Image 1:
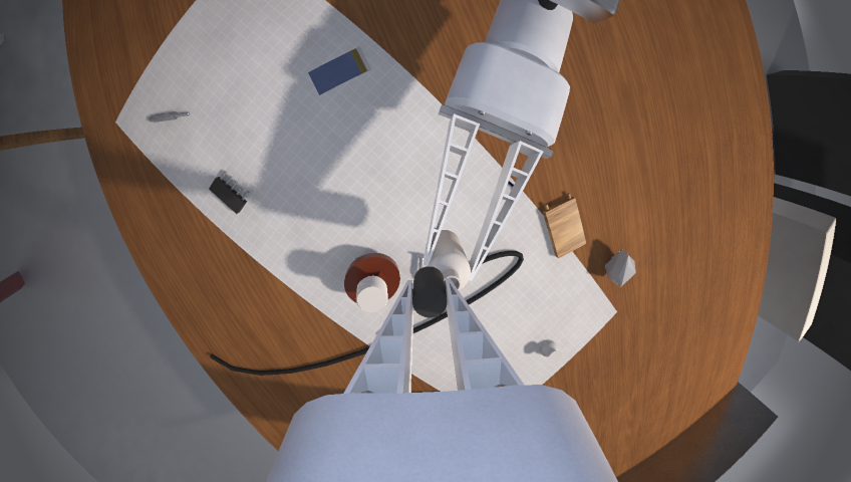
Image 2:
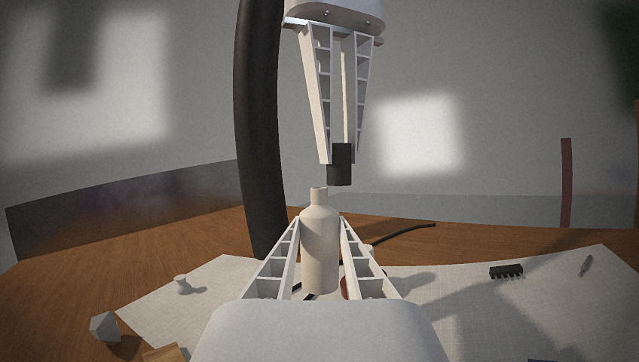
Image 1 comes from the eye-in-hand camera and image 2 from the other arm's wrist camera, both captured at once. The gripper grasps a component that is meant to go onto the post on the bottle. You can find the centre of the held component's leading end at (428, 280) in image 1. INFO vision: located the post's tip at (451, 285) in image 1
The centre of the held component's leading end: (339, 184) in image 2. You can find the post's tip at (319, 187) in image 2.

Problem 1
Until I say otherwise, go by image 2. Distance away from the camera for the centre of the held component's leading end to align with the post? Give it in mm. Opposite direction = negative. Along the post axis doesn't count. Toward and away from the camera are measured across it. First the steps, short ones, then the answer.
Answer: Image 2: leading end at (339, 184), post at (319, 187)
Image 1: leading end at (428, 280), post at (451, 285)
Let g be the gap along the axis, d the offset away from image 2's camera, and s the offset to the right in image 2
s ≈ 14.6 mm
In image 2 it looks 2.0 mm out along the axis: 0.99 g + 0.12 d = 2.0
In image 1 it looks -5.7 mm out along the axis: 0.42 g + 0.75 d - 0.51 s = -5.7
Solving: g = 1.9 mm, d = 1.3 mm
=> -1.3
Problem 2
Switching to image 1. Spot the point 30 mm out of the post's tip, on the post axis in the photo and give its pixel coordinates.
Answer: (455, 307)
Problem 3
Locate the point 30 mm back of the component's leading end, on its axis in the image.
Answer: (429, 302)
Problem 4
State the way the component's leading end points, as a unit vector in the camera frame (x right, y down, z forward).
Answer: [-0.01, -0.28, 0.96]
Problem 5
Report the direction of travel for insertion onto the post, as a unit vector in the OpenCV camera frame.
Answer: [-0.01, -0.28, 0.96]
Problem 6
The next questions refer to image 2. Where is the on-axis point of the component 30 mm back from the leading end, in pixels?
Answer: (338, 143)
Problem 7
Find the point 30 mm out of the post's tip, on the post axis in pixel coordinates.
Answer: (318, 146)
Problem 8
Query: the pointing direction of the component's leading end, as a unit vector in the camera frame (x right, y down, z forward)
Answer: [0.01, 1.00, 0.09]
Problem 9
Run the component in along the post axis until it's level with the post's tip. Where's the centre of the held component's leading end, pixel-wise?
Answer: (339, 187)
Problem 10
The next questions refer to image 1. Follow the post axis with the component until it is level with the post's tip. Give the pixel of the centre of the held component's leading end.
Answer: (428, 278)
